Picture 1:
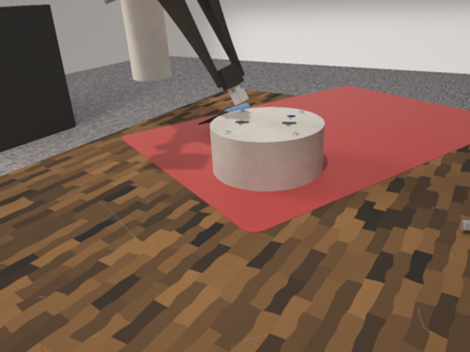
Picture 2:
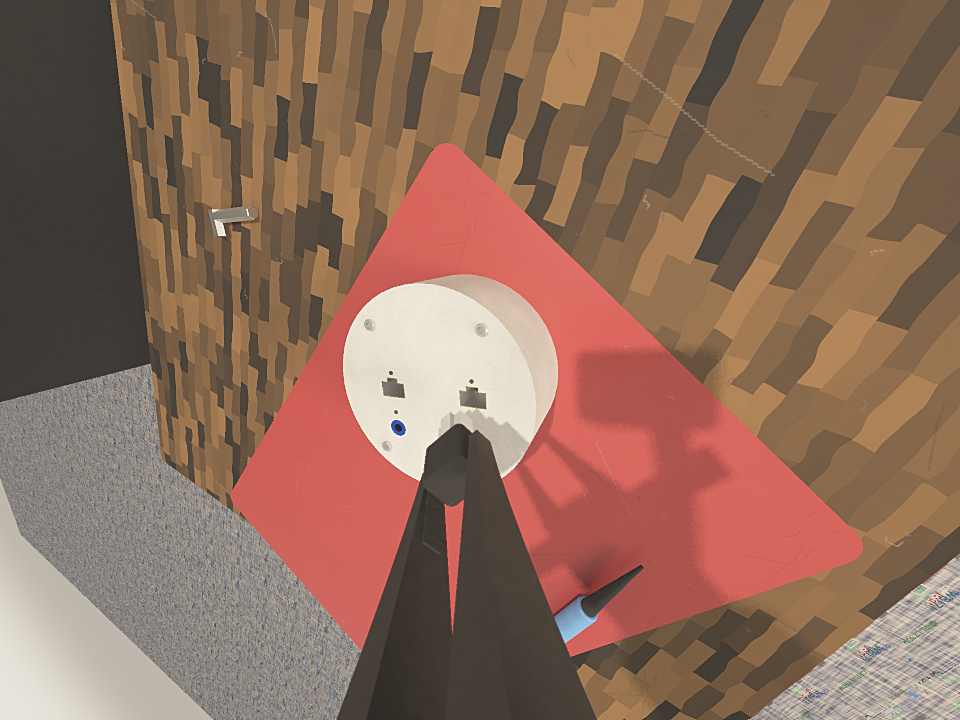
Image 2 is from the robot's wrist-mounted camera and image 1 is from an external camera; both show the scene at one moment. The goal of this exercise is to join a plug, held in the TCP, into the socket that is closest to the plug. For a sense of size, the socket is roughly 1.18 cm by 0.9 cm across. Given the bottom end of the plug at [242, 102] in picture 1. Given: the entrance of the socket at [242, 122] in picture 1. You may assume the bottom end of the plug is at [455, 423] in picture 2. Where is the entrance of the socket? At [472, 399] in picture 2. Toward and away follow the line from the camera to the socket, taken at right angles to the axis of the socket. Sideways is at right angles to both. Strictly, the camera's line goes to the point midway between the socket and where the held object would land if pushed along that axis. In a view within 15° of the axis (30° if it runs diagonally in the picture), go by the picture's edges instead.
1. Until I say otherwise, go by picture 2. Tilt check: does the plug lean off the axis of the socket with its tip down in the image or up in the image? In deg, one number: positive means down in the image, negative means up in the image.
-22
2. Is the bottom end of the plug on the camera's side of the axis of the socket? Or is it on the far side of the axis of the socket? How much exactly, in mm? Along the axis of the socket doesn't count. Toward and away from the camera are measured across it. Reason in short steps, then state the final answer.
Picture 2: tip at [455, 423], socket at [472, 399]
Picture 1: tip at [242, 102], socket at [242, 122]
Let g be the gap along the axis, d the offset away from picture 2's camera, and s the offset downward in picture 2
s ≈ 2.2 mm
In picture 2 it looks 11.2 mm out along the axis: 0.56 g + 0.83 d - 0.01 s = 11.2
In picture 1 it looks 17.2 mm out along the axis: 0.95 g + 0.16 d + 0.25 s = 17.2
Solving: g = 17.2 mm, d = 1.9 mm
So: far side, 1.9 mm
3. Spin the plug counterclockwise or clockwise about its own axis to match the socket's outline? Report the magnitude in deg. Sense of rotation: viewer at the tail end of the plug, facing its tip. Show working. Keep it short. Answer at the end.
Across its tip, its midline runs from [444, 432] to [466, 414]
Matched to the socket, that would run from [440, 425] to [470, 422]
So it's rolled about 38° counterclockwise
So: clockwise, 38°
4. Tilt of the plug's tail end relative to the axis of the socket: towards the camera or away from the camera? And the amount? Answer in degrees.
towards, 15°
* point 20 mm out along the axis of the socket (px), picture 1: [241, 99]
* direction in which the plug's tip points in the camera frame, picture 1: [0.45, 0.87, 0.19]
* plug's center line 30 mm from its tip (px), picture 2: [455, 476]
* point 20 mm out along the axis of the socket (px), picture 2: [451, 420]
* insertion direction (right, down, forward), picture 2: [0.39, -0.29, 0.87]
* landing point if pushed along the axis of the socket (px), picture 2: [473, 406]
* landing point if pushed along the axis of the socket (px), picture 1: [242, 121]
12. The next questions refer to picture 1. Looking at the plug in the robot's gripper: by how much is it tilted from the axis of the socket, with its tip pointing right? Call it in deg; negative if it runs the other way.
24
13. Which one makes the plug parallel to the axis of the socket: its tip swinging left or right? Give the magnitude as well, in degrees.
left, 24°
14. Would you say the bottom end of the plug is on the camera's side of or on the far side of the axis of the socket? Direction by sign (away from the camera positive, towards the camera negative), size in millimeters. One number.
2.9
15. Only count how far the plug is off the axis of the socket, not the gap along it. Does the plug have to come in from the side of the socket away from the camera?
Yes
